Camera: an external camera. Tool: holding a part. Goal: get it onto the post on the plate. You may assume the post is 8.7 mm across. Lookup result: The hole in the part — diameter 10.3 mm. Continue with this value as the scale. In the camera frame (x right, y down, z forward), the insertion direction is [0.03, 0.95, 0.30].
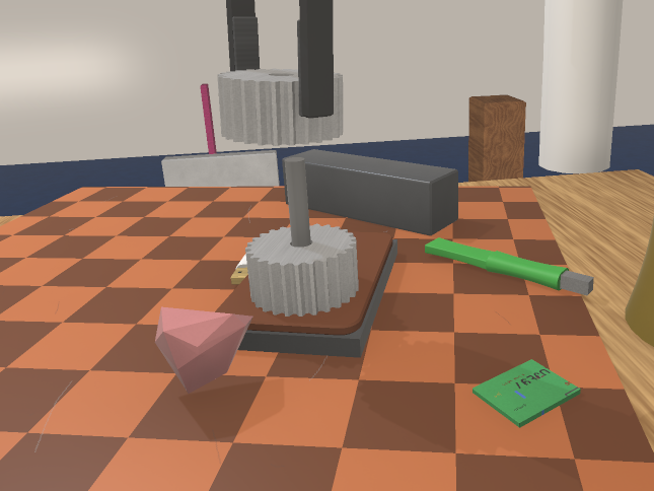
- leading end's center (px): [283, 132]
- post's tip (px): [294, 159]
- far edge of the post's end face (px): [294, 157]
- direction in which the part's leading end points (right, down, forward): [-0.02, 0.95, 0.31]
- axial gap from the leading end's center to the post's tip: 0.0132 m
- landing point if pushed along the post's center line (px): [285, 163]
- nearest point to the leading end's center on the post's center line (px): [292, 129]
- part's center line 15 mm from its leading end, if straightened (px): [280, 96]
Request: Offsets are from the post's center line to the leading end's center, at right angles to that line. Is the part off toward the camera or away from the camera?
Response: toward the camera
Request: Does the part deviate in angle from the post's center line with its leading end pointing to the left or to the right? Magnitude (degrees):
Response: 3° left
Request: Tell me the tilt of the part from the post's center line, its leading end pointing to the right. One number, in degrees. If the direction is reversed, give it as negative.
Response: -3
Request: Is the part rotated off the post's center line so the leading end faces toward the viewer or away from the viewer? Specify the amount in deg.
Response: 1° away
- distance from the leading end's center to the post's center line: 0.0069 m
